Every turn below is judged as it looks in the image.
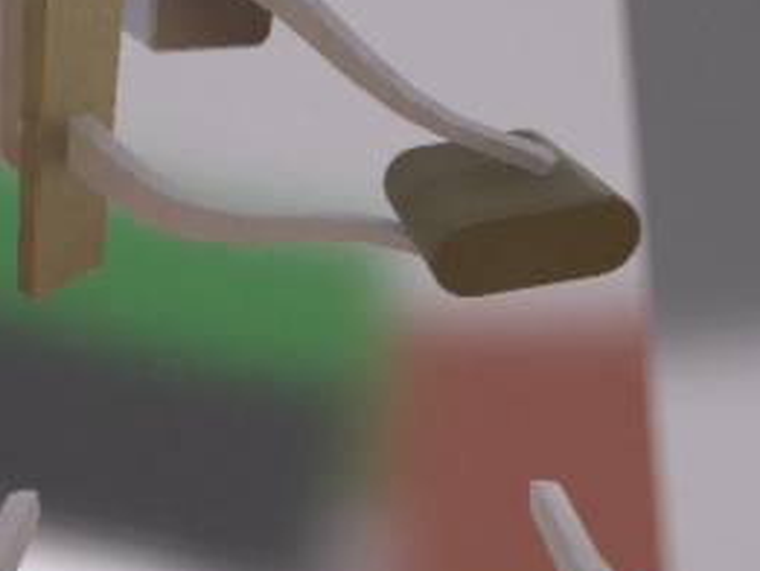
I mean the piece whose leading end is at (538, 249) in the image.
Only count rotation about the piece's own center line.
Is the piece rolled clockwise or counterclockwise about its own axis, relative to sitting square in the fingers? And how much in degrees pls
Counterclockwise, 17 degrees

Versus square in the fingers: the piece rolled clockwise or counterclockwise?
Counterclockwise
